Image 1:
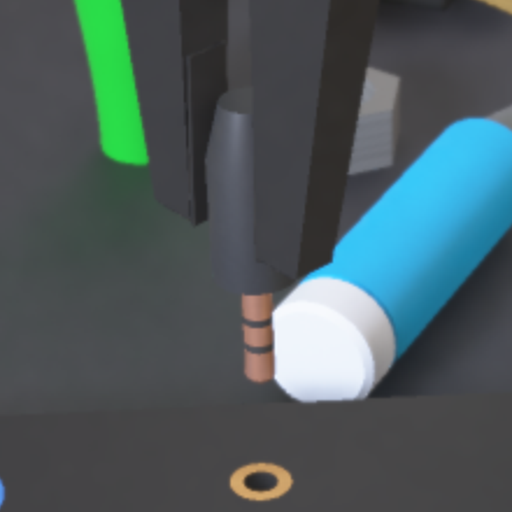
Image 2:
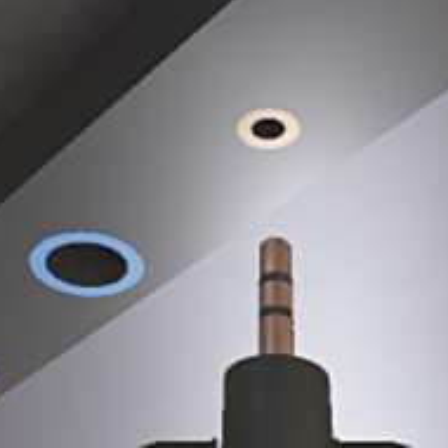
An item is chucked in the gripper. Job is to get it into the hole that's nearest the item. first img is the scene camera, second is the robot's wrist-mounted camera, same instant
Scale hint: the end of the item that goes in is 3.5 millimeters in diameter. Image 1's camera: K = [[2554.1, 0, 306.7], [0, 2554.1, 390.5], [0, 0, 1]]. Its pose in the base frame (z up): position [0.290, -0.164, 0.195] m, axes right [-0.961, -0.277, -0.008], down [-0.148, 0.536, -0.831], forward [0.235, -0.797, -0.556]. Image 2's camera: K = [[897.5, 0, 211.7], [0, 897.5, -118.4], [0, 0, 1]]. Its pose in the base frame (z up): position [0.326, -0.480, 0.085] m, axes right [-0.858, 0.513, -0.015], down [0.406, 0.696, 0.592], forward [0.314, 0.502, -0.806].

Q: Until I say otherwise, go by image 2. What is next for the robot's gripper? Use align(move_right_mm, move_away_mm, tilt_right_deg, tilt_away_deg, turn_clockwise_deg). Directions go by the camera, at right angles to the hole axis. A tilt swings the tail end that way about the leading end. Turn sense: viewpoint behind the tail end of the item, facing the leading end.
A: align(-0.2, 0.2, 2, 0, 0)
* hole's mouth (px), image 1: (260, 481)
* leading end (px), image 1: (261, 376)
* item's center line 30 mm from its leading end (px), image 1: (249, 147)
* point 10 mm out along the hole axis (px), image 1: (259, 413)
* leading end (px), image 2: (275, 243)
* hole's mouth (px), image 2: (268, 128)
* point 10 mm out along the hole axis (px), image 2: (271, 201)
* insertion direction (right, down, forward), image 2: [0.01, -0.59, 0.81]
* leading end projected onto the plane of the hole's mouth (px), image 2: (270, 127)
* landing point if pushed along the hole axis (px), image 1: (263, 481)
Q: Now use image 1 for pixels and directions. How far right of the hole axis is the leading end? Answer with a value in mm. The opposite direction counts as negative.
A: +0.3
